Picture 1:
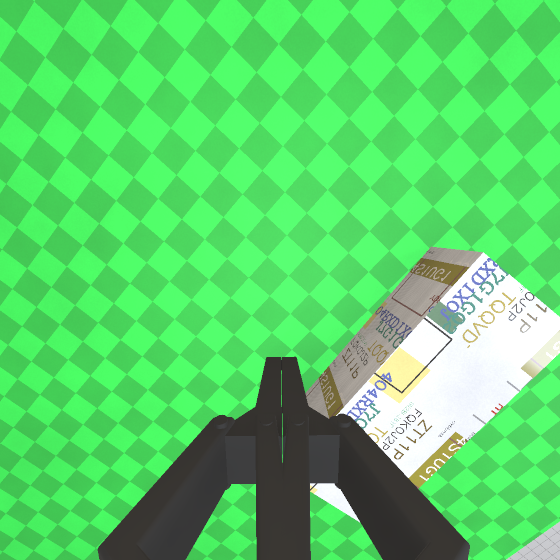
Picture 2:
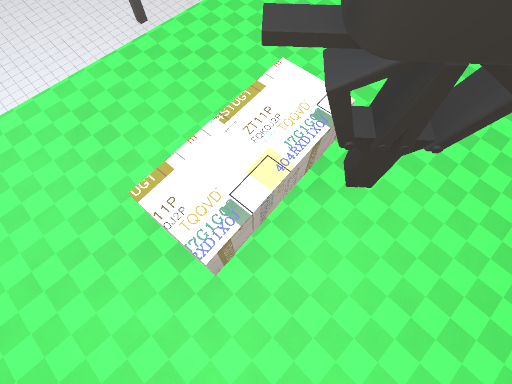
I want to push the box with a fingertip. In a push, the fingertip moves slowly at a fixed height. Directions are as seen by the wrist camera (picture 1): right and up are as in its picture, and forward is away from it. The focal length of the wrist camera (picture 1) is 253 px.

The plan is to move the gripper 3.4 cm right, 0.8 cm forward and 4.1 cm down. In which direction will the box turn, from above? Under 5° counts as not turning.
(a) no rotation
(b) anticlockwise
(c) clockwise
b

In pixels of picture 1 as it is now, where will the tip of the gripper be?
(343, 442)

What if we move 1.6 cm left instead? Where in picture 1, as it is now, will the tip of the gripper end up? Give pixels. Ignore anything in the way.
(251, 373)

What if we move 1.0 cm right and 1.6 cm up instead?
(301, 343)

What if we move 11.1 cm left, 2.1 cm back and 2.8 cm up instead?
(28, 328)
